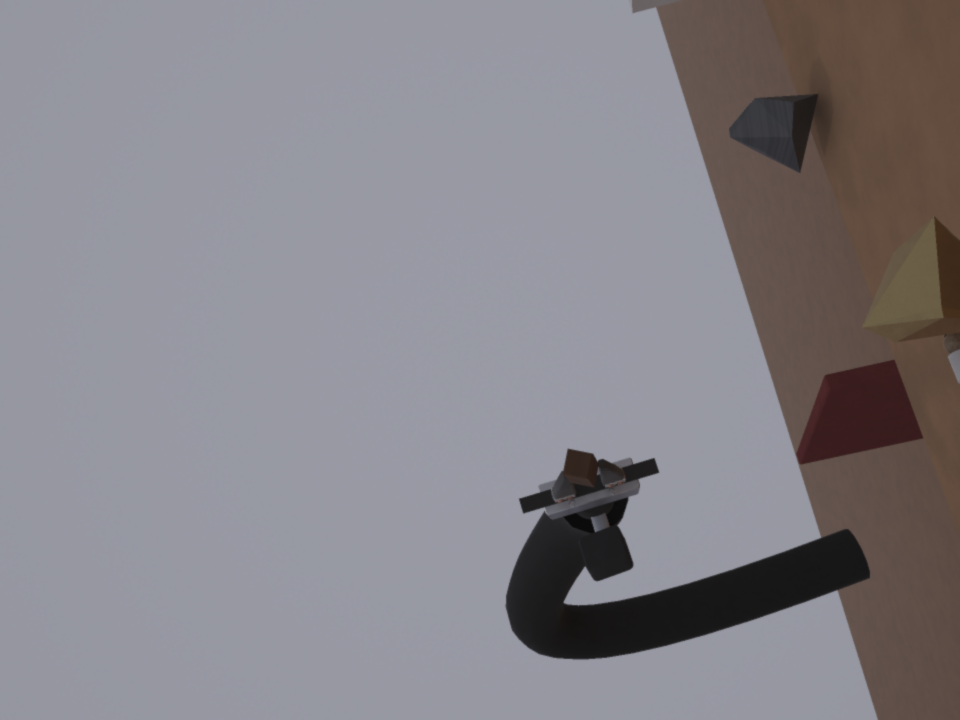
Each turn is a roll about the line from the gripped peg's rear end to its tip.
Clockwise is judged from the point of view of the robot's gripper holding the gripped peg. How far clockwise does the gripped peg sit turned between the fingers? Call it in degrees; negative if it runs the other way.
-28

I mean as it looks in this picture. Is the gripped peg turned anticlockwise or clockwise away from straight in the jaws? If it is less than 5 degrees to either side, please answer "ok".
Clockwise
